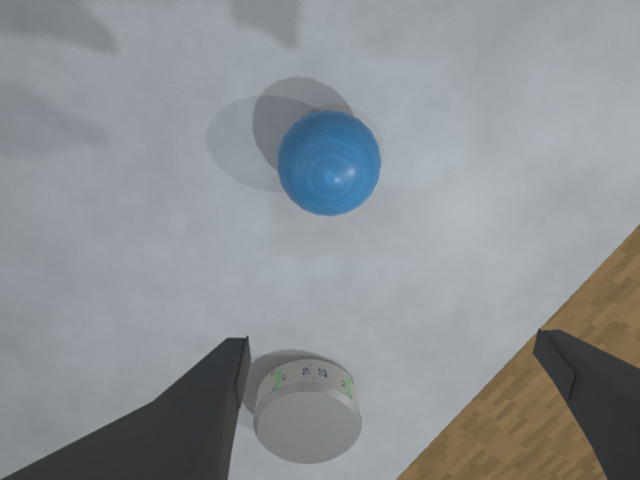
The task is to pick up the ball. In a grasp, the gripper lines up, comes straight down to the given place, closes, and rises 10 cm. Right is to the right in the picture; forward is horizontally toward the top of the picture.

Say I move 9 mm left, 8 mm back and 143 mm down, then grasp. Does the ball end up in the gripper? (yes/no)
no

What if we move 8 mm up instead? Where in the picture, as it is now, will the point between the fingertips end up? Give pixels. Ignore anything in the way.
[397, 362]

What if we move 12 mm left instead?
[349, 344]
